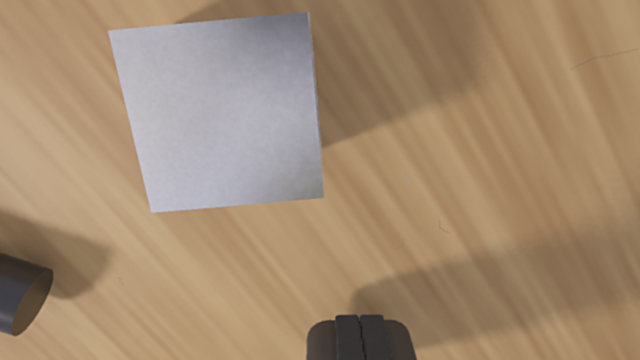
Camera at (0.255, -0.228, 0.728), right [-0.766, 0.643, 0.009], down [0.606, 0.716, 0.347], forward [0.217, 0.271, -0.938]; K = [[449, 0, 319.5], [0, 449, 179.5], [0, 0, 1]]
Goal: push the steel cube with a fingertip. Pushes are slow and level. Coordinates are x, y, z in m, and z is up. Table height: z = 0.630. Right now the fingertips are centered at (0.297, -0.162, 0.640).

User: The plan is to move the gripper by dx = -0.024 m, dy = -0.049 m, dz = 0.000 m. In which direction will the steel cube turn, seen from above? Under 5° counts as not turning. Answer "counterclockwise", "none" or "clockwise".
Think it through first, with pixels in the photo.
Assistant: The push goes from (357, 351) to (298, 141).
In the photo, it goes mostly up.
The center of mass is at (238, 102). Projected to the push's height, it's at (242, 97).
The push's line passes right of the center of mass.
Pushing up, right of the center of mass, turns it counterclockwise.
Answer: counterclockwise
